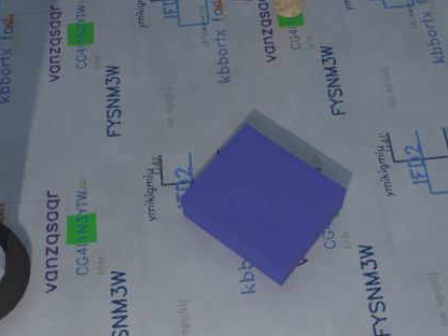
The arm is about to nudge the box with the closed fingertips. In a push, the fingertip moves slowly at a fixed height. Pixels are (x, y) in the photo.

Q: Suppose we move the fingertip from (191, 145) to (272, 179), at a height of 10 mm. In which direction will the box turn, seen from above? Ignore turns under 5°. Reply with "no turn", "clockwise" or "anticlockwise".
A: clockwise

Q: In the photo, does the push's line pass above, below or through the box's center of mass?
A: Above it

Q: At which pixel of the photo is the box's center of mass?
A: (263, 203)

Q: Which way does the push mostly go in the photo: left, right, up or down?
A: right
